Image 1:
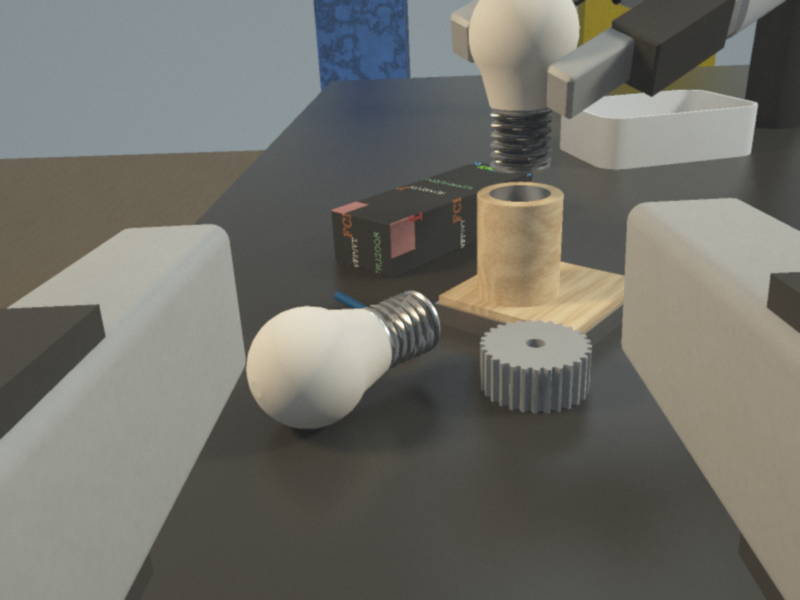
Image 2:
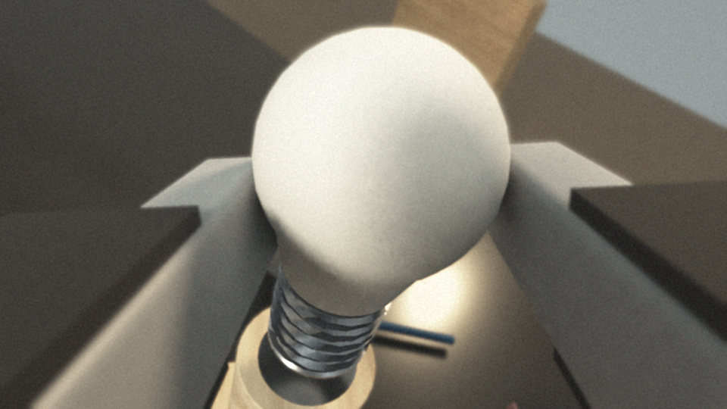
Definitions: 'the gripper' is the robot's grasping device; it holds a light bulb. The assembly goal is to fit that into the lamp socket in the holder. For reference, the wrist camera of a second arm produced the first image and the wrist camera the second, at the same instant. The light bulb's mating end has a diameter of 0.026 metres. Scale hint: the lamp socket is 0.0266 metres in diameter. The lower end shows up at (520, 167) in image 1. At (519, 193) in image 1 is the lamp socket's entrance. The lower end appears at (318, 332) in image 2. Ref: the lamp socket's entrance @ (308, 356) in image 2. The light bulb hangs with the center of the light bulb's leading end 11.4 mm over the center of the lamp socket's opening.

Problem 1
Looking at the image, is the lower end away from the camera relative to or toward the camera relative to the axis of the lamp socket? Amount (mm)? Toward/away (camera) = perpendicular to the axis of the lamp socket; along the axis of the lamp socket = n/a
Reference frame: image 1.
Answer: away, 0.1 mm

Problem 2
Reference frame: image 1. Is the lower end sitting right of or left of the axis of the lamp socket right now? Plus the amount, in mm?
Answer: left, 0.1 mm
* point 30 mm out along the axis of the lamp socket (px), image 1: (521, 123)
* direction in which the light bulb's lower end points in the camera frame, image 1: [0.04, 0.91, 0.41]
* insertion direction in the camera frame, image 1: [0.04, 0.91, 0.41]
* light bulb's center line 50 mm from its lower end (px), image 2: (373, 177)
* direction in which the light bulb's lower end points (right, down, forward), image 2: [-0.26, 0.73, 0.63]
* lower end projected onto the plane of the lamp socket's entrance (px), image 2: (309, 356)
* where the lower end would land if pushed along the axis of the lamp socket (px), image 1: (519, 193)

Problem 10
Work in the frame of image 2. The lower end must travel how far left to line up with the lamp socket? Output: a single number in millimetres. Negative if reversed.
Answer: 0.2
